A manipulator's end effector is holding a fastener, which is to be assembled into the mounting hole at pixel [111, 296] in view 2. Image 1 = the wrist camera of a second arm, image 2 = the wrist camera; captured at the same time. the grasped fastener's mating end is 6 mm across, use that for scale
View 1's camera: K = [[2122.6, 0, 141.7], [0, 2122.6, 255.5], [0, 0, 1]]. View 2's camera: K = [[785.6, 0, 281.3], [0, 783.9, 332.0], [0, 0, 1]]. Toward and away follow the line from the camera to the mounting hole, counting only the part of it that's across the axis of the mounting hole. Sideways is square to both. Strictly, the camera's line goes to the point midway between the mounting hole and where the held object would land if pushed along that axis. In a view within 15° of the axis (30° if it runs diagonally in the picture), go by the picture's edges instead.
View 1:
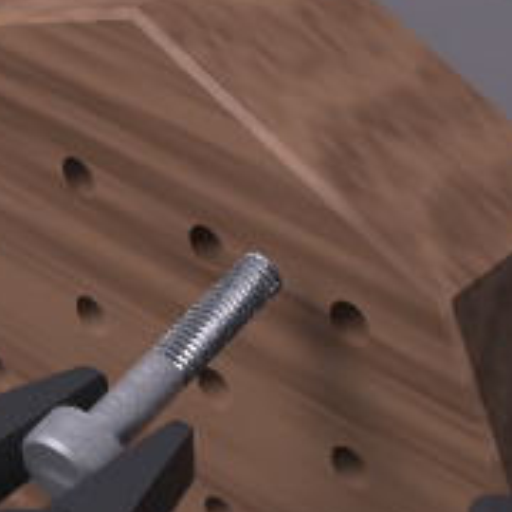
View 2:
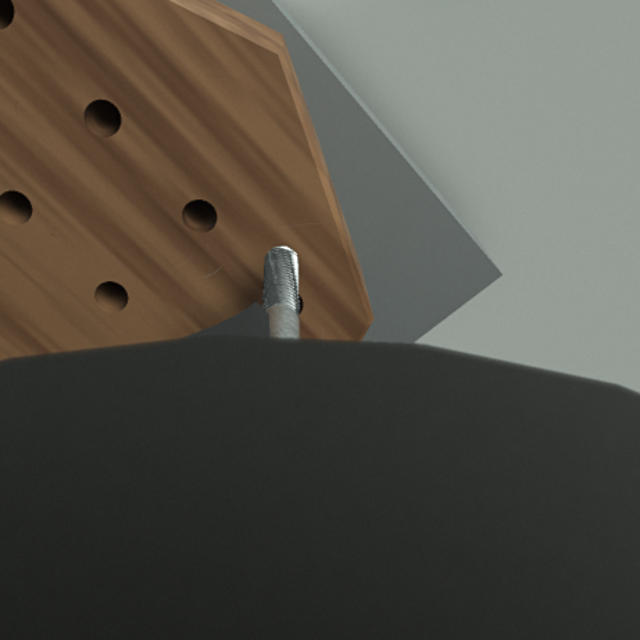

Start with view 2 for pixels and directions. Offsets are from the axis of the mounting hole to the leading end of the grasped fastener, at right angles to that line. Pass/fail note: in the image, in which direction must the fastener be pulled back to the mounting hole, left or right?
Left

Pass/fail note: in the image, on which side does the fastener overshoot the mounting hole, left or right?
Right

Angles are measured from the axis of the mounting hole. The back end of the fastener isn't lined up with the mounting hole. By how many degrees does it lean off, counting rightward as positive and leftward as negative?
+2°

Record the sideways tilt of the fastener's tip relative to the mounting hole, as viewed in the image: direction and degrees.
Left, 2°

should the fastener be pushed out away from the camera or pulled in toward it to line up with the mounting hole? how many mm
pushed out away from the camera, 18 mm

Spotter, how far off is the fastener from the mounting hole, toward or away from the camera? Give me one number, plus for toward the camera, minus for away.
+18 mm

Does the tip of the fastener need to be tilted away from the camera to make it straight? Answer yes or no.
yes

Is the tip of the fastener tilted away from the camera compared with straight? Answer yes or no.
no

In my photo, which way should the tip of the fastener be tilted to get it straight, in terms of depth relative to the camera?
Away from the camera
